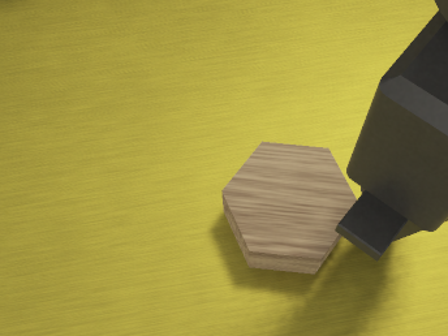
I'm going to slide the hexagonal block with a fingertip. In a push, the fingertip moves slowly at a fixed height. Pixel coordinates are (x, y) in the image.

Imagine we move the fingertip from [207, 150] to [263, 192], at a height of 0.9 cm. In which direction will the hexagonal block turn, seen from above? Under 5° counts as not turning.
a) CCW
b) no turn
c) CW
b
